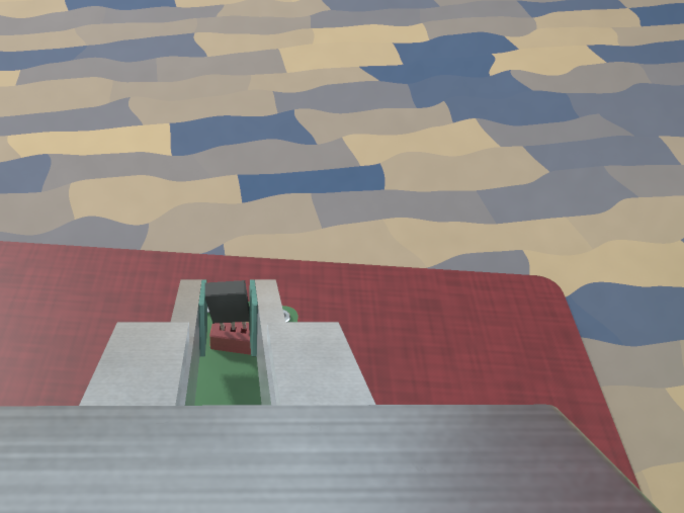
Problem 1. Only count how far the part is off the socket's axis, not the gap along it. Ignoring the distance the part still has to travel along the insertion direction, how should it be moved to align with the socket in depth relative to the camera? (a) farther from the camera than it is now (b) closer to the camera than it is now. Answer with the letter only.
a
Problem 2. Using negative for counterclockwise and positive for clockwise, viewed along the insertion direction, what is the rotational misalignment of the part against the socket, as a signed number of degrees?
-9.3°
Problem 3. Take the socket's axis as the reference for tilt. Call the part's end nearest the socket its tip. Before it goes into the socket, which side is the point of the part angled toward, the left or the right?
It's angled toward the right.
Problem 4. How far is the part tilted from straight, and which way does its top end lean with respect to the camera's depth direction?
7.4 degrees, top end toward the camera
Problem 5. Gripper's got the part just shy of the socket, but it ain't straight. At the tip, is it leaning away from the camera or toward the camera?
Away
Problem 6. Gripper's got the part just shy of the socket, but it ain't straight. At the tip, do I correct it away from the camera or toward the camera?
Toward
